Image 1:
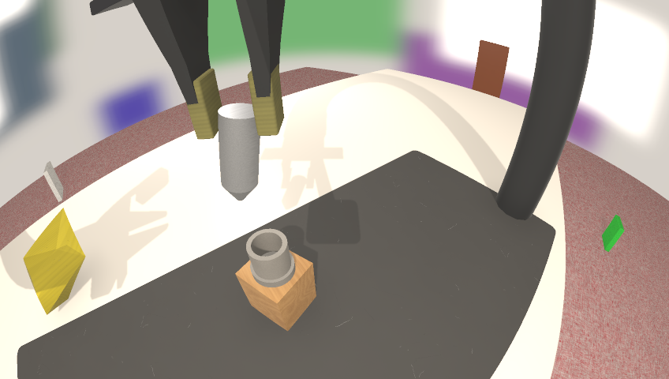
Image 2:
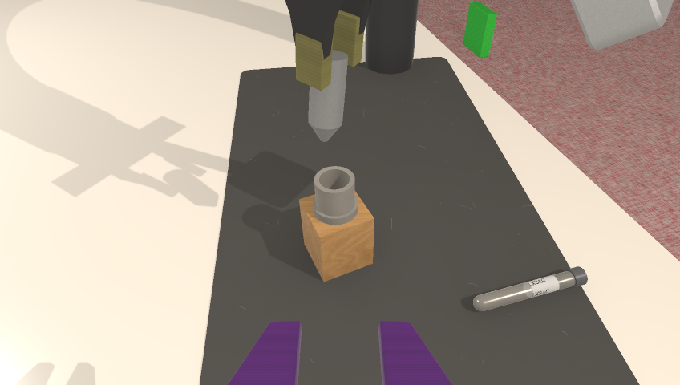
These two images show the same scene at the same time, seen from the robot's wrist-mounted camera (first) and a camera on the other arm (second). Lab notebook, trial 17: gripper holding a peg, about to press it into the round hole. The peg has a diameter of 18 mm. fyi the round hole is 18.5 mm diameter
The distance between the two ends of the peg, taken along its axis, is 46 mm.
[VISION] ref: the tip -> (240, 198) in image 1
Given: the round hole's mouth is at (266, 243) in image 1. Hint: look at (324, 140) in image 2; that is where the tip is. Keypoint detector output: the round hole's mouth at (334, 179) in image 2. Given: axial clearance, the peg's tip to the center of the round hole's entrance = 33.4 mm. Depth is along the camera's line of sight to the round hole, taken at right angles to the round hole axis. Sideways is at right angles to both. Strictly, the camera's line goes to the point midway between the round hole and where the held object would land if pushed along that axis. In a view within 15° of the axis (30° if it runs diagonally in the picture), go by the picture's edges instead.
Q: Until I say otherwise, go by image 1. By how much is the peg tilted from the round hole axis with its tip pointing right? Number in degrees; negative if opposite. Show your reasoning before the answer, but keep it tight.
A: Tip at (240, 198)
30 mm back along its center line: (239, 144)
If it were straight, that would be at (226, 144)
The difference has a component of 12.0 px right
At about 2.28 px/mm, that's 12.0 / 2.28 = 5.3 mm
Its tail end leans asin(5.3 / 30) = 10° that way, so its tip points left
=> -10
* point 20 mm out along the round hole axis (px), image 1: (259, 218)
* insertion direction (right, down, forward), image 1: [0.00, 0.80, 0.60]
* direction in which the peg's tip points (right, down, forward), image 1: [-0.19, 0.79, 0.59]
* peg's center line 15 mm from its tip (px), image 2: (325, 114)
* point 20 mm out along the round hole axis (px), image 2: (333, 152)
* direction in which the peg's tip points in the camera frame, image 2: [-0.08, 0.83, 0.55]
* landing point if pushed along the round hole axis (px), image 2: (326, 186)
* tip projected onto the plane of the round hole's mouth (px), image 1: (253, 243)
